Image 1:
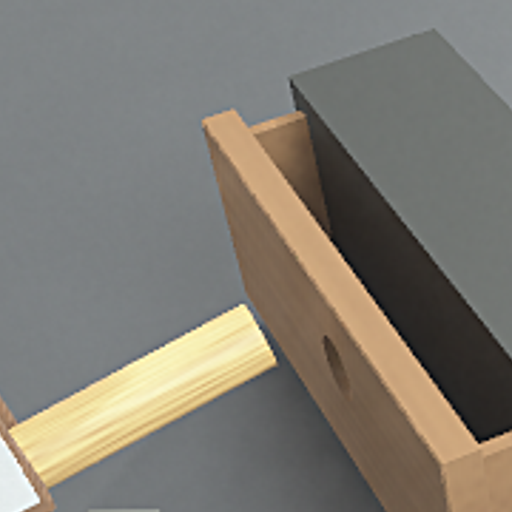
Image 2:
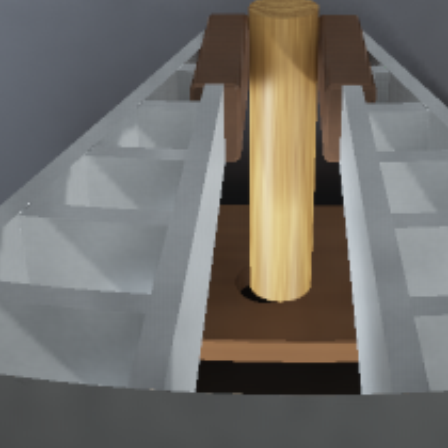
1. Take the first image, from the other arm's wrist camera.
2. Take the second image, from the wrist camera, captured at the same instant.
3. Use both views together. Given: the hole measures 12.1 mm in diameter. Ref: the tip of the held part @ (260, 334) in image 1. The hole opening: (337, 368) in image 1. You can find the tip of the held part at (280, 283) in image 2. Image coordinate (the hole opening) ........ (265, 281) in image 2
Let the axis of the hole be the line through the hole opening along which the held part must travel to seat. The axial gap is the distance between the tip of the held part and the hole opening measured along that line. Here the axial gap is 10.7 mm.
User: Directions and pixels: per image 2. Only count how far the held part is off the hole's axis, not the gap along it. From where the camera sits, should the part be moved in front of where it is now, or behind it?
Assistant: behind

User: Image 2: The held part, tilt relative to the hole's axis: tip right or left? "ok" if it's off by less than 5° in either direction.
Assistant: ok

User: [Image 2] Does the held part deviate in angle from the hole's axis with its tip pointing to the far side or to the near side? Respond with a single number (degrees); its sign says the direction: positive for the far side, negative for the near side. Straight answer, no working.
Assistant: -10

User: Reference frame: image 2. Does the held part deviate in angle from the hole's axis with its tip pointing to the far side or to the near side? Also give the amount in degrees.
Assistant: 10° to the near side
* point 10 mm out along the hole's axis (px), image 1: (282, 389)
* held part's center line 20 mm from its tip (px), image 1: (153, 392)
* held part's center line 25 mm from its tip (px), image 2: (282, 172)
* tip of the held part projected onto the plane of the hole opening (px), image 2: (279, 317)
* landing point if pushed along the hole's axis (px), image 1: (320, 312)

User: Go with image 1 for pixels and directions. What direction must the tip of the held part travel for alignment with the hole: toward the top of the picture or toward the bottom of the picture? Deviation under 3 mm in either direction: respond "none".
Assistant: down
